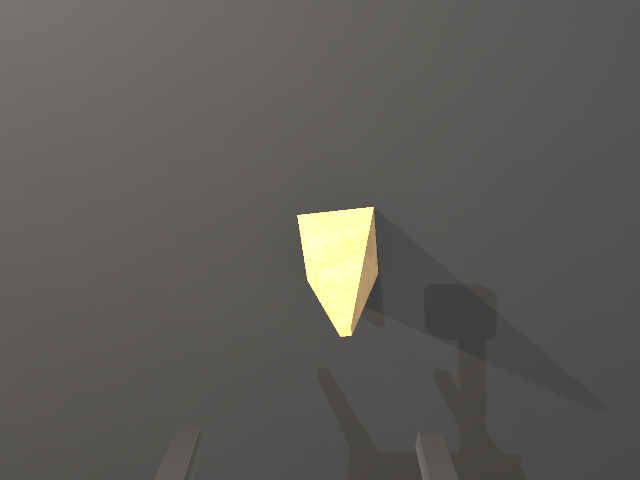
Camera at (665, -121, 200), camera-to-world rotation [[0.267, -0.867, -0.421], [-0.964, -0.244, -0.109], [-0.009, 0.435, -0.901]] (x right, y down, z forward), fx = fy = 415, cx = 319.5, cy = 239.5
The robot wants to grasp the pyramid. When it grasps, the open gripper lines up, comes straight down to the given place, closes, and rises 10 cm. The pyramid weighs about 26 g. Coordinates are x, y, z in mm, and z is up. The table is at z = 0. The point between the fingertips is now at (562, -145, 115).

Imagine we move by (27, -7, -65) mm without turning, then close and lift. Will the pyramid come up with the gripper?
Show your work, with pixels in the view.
Open fingertips: (270, 258) and (424, 260)
Their height above the table: 50 mm
Way in: clear.
Between the pads: nothing. They close 7 mm to the side of it.
Answer: No
